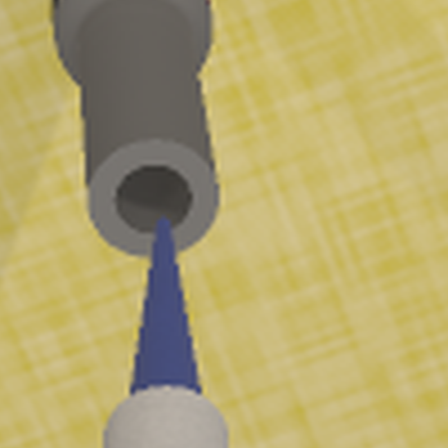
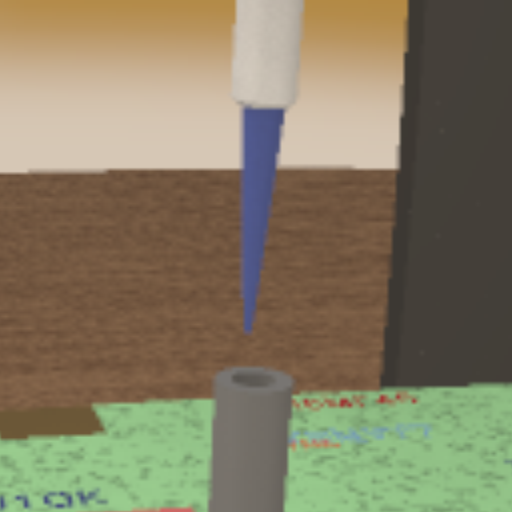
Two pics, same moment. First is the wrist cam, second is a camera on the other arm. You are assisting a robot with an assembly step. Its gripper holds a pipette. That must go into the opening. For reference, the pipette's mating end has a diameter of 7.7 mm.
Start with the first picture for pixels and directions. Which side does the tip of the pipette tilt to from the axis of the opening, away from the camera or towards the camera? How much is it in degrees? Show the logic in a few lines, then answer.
If it were straight, the pipette would be seen about 27° from end-on
It's seen about 27° from end-on
Its back end leans 27 - 27 = 0°
Answer: 0°
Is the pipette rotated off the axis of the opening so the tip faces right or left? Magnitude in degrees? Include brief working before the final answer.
Tip at (163, 224)
30 mm back along its center line: (165, 371)
If it were straight, that would be at (181, 369)
The difference has a component of 16.2 px left
At about 10.65 px/mm, that's 16.2 / 10.65 = 1.5 mm
Its back end leans asin(1.5 / 30) = 3° that way, so its tip points right
Answer: 3° right
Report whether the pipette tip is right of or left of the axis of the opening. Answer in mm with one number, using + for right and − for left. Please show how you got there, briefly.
Tip at (163, 224), opening at (153, 199)
Gap along the axis ≈ 9.1 mm
Pushed straight in, it lands at (158, 186)
Its miss has a component of 6.7 px right
Scale that way ≈ 9.27 px/mm
Offset = 6.7 / 9.27 = 0.7 mm
Answer: 0.7
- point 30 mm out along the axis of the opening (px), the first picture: (169, 336)
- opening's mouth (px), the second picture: (254, 379)
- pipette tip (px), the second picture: (247, 330)
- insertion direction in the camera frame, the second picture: [-0.02, 0.91, 0.41]
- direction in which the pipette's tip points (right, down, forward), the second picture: [-0.03, 0.89, 0.45]
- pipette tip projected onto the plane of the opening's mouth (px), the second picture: (244, 378)
